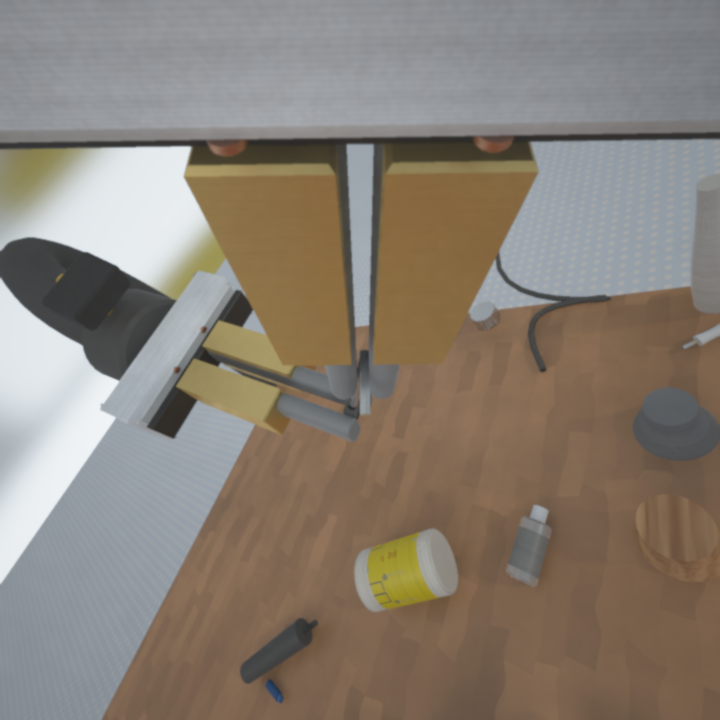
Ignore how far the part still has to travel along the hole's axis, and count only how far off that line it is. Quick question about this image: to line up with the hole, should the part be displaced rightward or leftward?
It should be displaced leftward.
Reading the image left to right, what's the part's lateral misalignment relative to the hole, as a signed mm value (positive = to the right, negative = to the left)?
+1.3 mm
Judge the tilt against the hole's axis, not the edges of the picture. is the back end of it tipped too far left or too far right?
right
